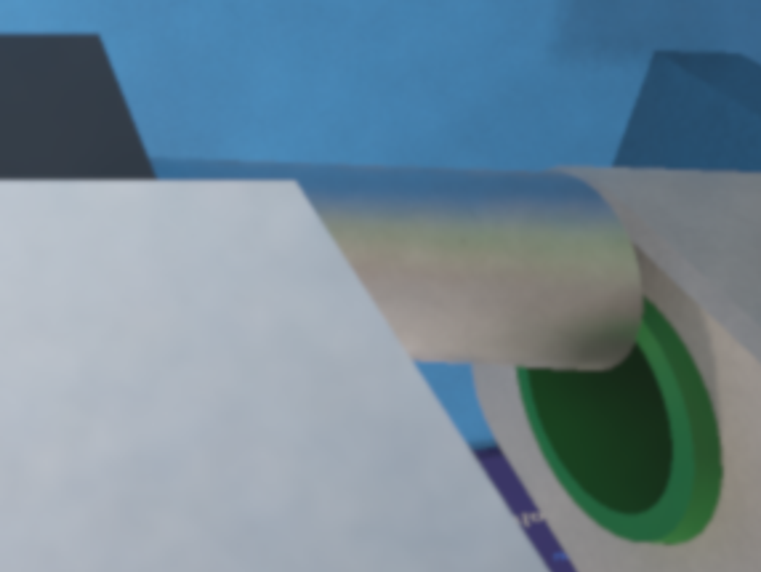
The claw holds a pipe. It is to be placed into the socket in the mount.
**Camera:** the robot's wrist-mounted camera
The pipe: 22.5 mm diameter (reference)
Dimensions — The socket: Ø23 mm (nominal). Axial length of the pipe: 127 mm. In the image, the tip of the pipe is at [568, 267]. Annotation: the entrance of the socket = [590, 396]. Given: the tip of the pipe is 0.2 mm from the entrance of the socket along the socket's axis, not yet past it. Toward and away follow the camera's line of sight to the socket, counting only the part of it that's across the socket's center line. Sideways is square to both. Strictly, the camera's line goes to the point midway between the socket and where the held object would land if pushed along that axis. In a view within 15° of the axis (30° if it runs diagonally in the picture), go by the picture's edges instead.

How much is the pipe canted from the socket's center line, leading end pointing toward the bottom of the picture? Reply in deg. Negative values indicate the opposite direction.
0
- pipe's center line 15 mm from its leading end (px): [441, 261]
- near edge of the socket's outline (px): [667, 408]
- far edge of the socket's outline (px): [529, 387]
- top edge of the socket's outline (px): [567, 291]
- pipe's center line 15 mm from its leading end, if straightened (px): [441, 261]
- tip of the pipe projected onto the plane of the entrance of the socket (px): [570, 267]
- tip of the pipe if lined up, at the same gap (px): [589, 396]
